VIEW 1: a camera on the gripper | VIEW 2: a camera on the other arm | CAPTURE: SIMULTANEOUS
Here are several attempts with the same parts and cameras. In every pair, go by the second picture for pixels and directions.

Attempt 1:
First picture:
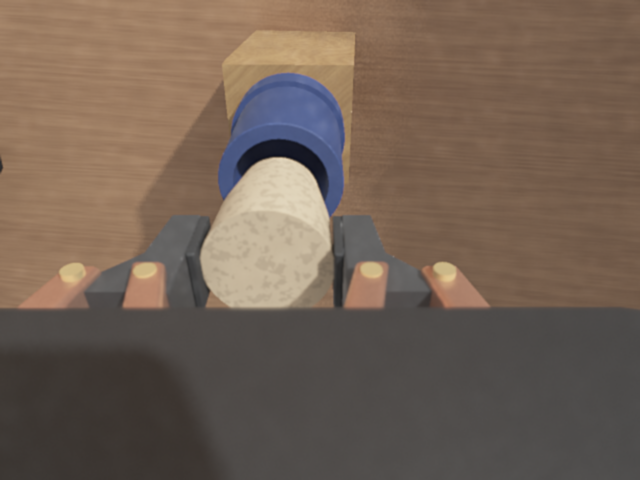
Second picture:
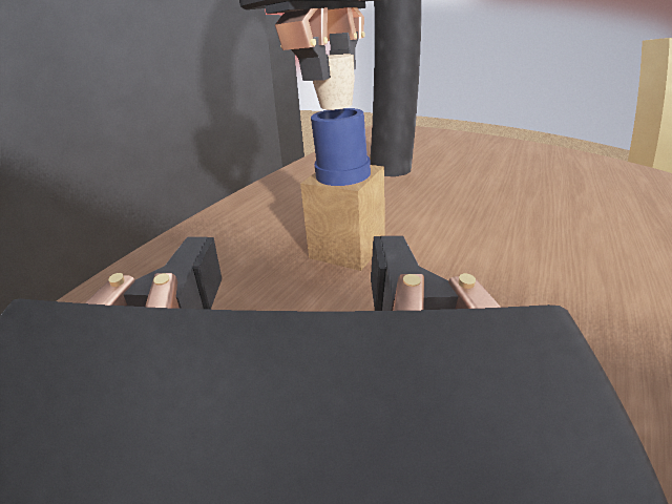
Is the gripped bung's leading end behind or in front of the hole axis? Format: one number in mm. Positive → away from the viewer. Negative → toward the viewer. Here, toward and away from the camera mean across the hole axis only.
0
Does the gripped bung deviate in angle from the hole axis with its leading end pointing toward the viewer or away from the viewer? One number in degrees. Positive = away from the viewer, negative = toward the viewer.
0
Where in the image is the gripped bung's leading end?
(336, 105)
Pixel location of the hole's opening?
(337, 113)
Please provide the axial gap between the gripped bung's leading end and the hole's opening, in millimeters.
6 mm

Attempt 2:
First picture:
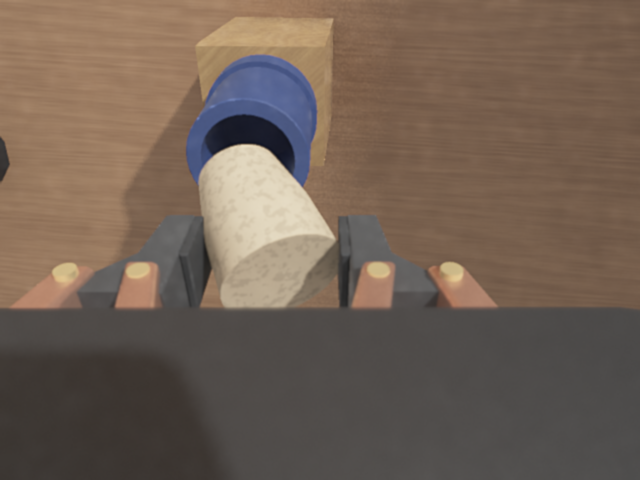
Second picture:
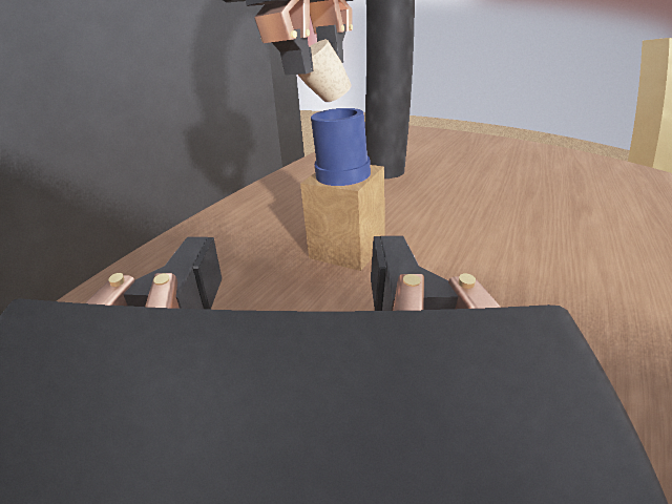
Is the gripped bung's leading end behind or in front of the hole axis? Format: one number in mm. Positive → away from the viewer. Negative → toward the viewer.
-1
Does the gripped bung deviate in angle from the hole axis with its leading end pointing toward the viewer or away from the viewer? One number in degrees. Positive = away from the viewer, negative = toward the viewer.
13
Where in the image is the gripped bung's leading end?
(337, 92)
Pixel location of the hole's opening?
(337, 113)
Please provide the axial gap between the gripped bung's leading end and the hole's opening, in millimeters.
17 mm

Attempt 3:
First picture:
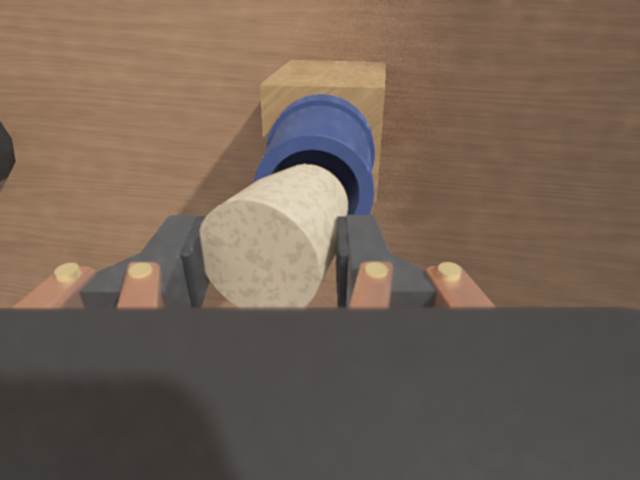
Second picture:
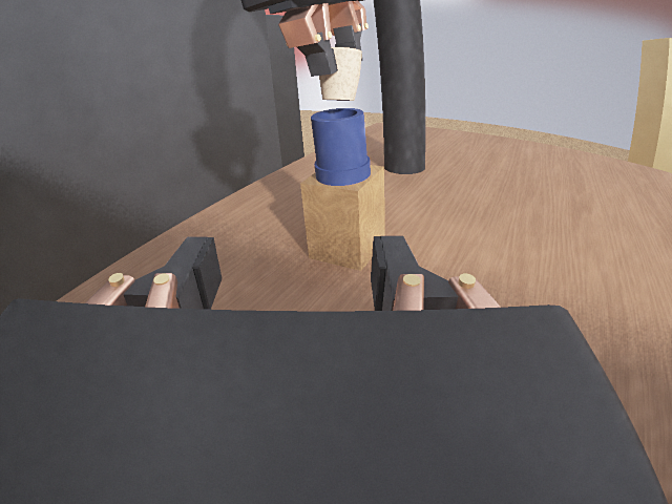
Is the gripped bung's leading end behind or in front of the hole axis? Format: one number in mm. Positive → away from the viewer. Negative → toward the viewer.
-1
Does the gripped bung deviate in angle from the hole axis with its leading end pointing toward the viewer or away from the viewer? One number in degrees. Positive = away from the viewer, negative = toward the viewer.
-14
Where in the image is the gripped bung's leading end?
(338, 100)
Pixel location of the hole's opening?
(337, 113)
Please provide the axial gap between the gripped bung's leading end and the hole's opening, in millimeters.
11 mm

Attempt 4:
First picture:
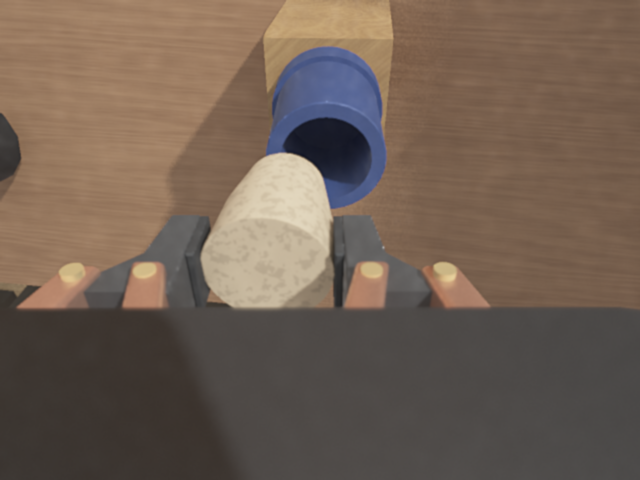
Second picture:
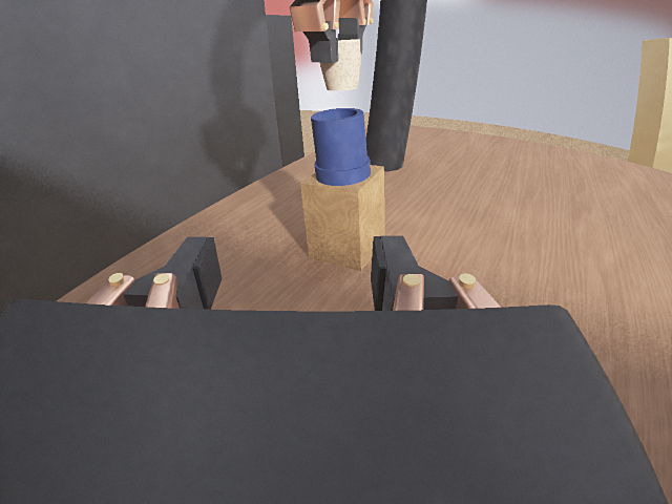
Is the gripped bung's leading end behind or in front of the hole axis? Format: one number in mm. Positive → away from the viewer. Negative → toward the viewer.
11
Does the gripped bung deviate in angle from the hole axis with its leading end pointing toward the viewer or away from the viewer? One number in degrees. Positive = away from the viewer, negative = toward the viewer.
-2
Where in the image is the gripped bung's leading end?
(342, 88)
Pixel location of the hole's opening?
(337, 113)
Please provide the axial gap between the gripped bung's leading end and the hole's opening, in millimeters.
18 mm

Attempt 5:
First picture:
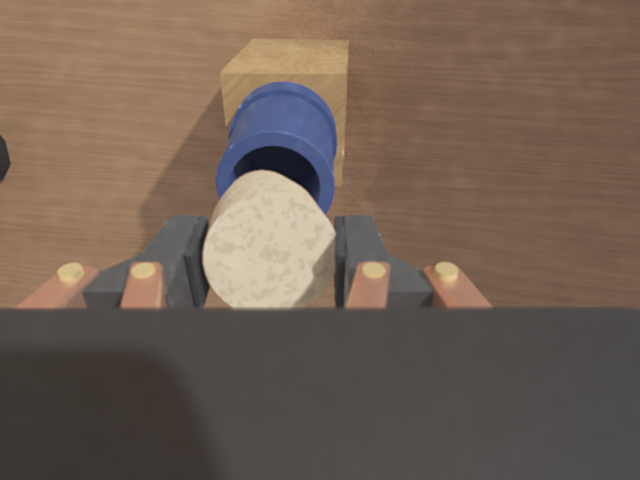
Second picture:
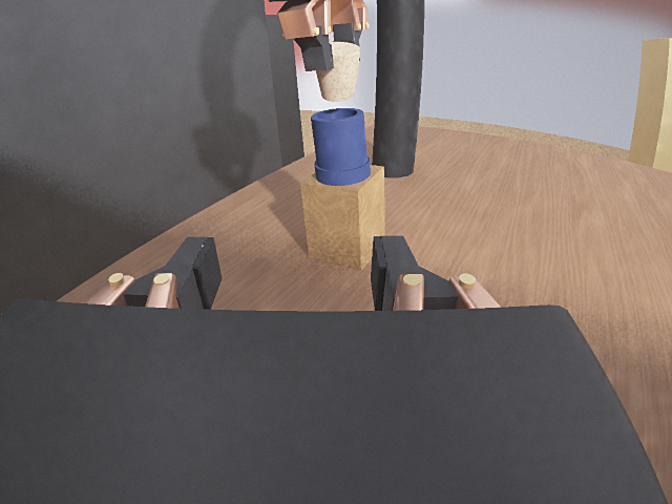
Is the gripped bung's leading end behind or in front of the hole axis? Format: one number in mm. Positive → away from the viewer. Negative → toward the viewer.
2
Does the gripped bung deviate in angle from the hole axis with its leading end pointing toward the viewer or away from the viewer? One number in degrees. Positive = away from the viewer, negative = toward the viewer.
14
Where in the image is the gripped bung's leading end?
(337, 95)
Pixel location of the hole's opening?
(337, 113)
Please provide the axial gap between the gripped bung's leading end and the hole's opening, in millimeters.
14 mm

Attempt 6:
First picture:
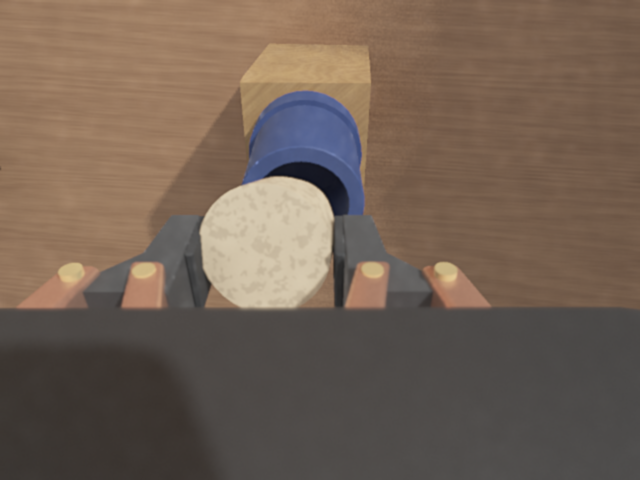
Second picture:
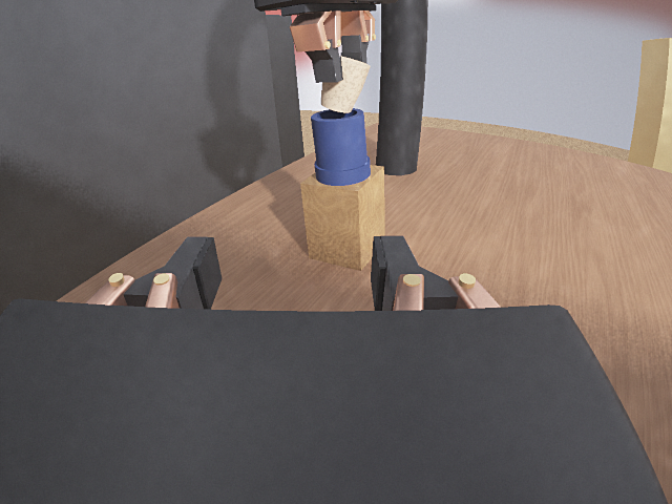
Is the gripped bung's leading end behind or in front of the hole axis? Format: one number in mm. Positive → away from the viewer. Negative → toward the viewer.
3
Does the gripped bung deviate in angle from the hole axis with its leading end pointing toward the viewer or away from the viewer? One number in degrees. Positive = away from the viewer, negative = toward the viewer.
2
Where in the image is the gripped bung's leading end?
(335, 107)
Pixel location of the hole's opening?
(337, 113)
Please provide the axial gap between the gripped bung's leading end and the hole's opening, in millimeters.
5 mm
